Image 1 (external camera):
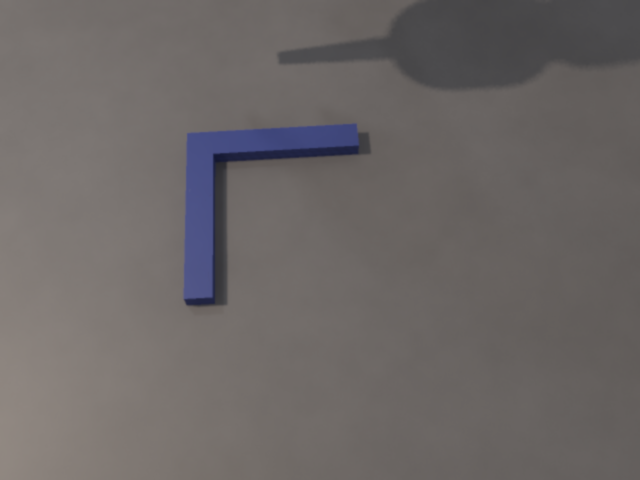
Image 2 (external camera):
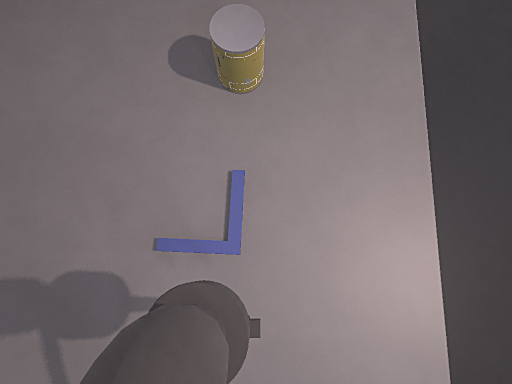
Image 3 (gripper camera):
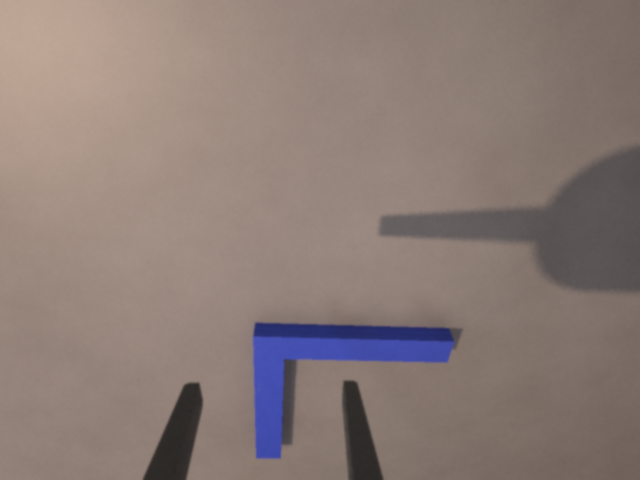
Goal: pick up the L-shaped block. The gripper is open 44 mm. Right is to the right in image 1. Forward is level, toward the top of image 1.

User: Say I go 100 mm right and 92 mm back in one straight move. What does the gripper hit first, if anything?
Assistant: Nothing
